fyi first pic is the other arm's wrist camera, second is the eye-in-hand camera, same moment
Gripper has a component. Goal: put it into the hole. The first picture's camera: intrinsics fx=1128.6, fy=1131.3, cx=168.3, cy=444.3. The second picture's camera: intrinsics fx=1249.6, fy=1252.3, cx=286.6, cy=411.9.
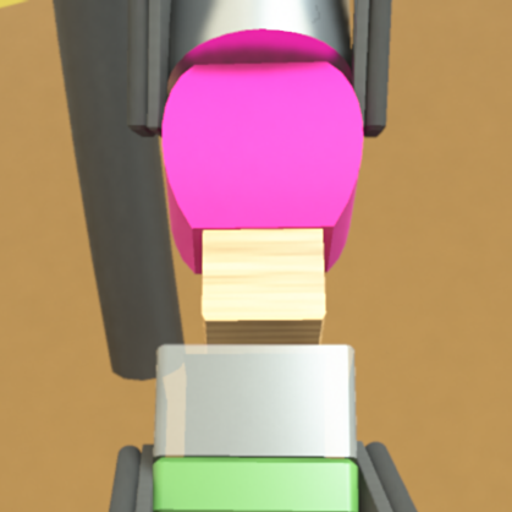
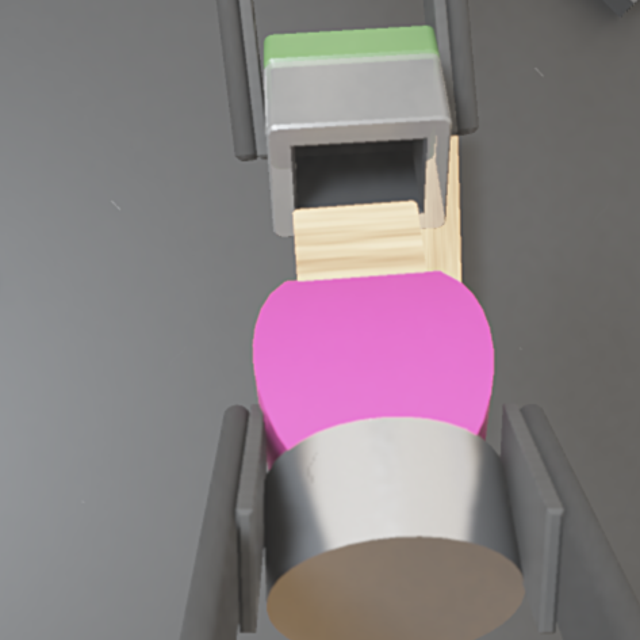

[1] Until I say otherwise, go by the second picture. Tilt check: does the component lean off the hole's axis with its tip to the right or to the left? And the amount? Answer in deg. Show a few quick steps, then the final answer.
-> Tip at (355, 234)
50 mm back along its center line: (385, 509)
If it were straight, that would be at (379, 498)
The difference has a component of 4.3 px to the right
At about 7.88 px/mm, that's 4.3 / 7.88 = 0.5 mm
Its rear end leans asin(0.5 / 50) = 1° that way, so its tip points to the left
Answer: Left, 1°
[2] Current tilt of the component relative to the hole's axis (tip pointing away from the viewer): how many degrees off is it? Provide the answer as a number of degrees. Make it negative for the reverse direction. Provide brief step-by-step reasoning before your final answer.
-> If it were straight, the component would be seen about 42° from end-on
It's seen about 44° from end-on
Its rear end leans 44 - 42 = 2° away from the viewer, so its tip points toward the viewer
Answer: -2
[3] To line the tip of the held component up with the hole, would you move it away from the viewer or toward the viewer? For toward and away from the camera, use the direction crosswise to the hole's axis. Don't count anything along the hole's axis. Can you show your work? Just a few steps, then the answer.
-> The second picture: tip at (355, 234), hole at (359, 180)
The first picture: tip at (262, 338), hole at (255, 373)
Let g be the gap along the axis, d the offset away from the second picture's camera, and s the offset to the right in the second picture
s ≈ -1.4 mm
In the second picture it looks 8.0 mm out along the axis: 0.63 g + 0.77 d = 8.0
In the first picture it looks 5.5 mm out along the axis: 0.92 g - 0.39 d + 0.03 s = 5.5
Solving: g = 7.7 mm, d = 4.1 mm
Answer: Toward
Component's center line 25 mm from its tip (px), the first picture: (261, 200)
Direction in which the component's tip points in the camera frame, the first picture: [-0.02, 0.93, -0.37]
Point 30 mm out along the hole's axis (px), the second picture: (373, 319)
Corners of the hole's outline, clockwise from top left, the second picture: (294, 148), (424, 140), (421, 211), (298, 218)
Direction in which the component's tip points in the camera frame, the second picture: [-0.04, -0.79, 0.61]
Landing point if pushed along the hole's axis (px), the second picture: (352, 201)
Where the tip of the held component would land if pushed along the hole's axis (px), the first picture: (262, 384)
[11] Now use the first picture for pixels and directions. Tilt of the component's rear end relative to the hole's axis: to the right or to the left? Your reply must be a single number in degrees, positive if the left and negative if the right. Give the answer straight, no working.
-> +1
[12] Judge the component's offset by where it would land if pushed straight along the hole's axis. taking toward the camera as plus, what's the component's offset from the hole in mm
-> -4.1 mm
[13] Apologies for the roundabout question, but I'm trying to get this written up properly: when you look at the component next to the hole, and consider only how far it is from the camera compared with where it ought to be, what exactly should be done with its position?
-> Move it closer to the camera
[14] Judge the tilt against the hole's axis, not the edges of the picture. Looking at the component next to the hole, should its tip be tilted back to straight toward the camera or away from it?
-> Its tip should be tilted back away from the camera.
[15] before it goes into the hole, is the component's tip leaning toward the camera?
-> yes
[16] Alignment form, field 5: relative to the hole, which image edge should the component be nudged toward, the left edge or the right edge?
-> Left edge
